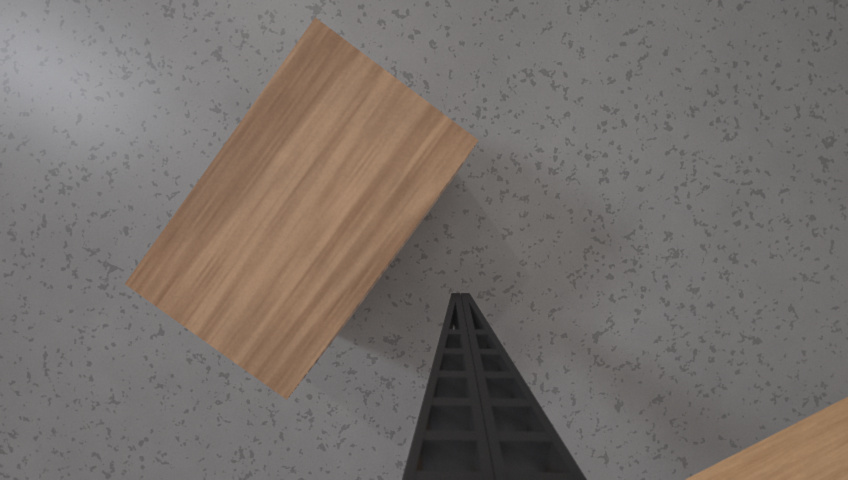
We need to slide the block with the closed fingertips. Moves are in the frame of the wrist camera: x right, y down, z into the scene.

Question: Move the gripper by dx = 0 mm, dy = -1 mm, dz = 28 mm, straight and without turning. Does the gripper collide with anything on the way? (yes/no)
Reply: no

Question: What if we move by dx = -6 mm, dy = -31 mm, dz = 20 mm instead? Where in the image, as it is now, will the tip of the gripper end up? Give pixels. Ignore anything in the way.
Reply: (439, 217)
